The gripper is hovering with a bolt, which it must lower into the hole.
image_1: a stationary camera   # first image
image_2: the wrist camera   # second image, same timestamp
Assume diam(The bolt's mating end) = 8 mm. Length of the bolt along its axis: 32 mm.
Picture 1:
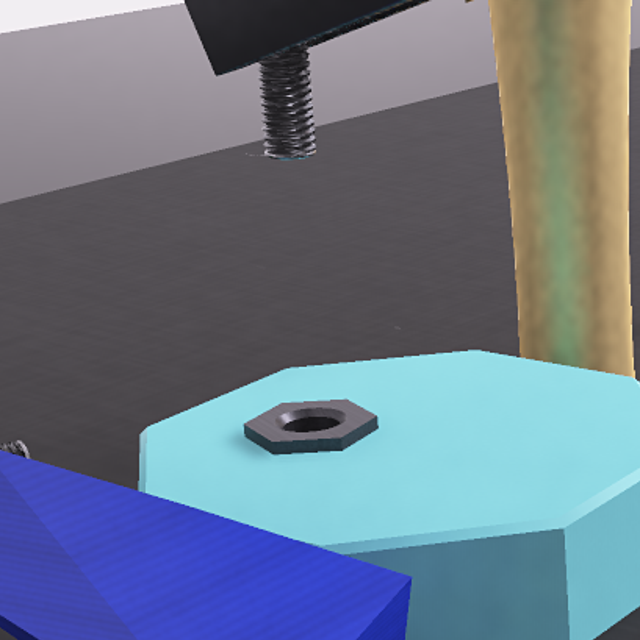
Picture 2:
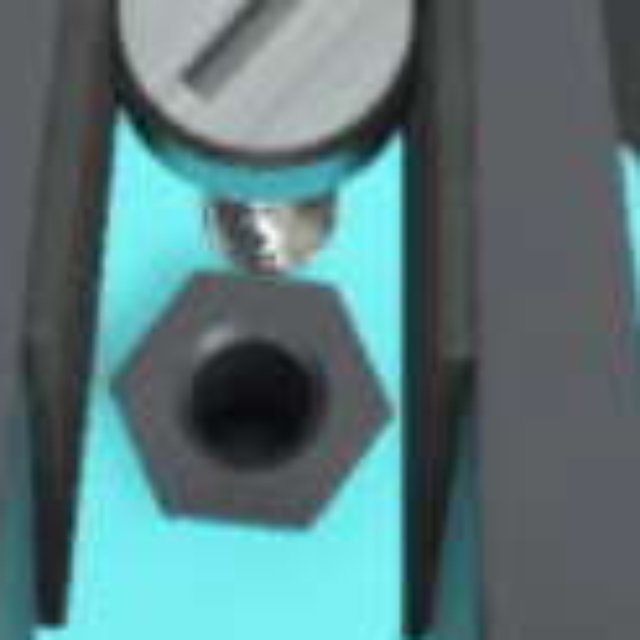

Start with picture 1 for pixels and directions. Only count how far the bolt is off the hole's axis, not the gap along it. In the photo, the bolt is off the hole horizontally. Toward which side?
The right side
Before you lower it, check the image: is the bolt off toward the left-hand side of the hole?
No
